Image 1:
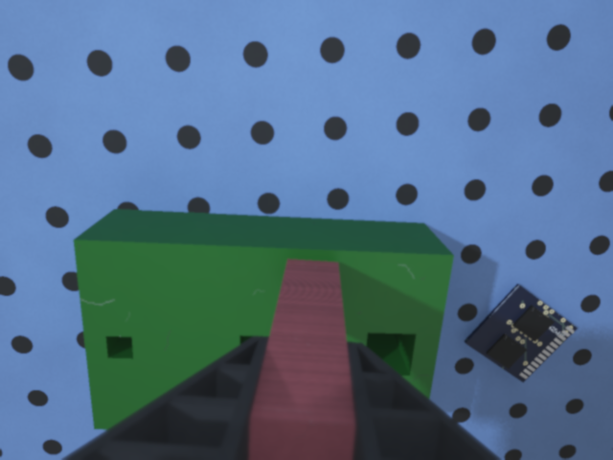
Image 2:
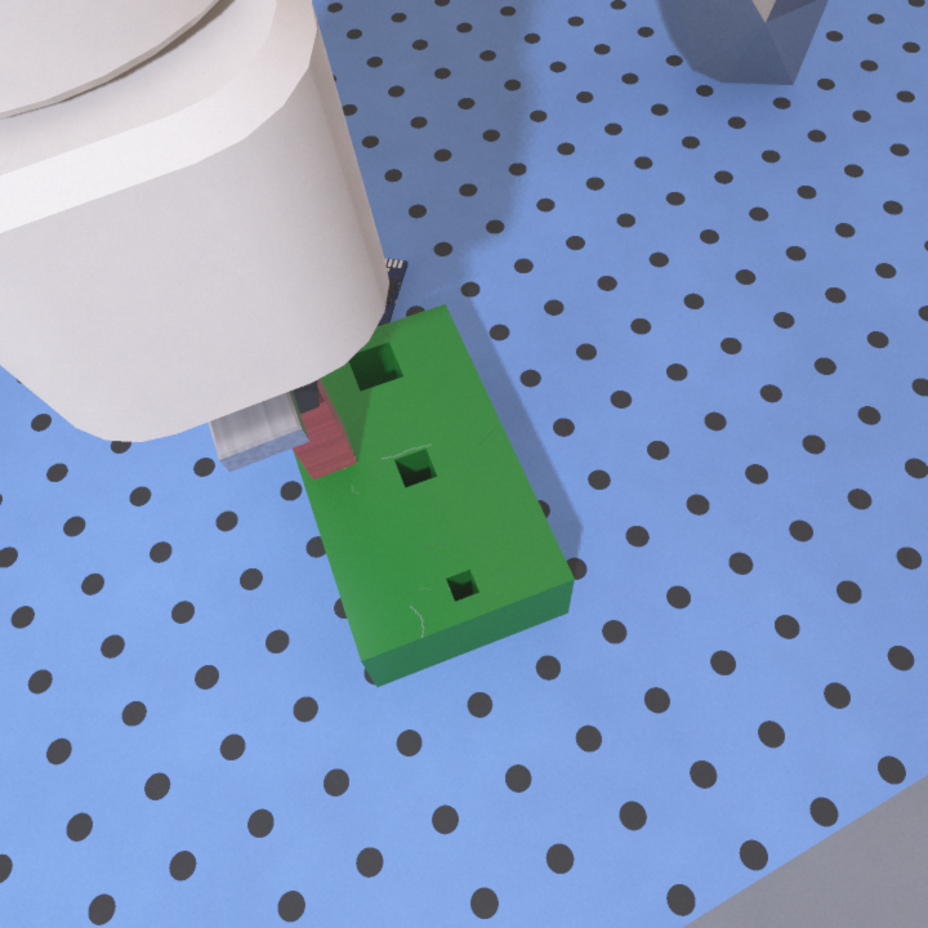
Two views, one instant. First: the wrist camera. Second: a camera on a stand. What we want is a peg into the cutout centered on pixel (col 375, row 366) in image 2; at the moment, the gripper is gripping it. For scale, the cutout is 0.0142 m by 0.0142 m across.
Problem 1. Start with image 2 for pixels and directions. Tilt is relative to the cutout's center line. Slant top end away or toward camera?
away
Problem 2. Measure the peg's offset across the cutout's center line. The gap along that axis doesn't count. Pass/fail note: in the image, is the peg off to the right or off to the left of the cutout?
Off to the left
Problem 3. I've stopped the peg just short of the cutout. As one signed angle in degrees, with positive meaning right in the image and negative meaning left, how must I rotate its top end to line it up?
3°
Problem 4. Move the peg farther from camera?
Yes
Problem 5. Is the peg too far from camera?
No
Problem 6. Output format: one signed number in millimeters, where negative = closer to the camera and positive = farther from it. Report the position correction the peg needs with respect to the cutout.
25.2
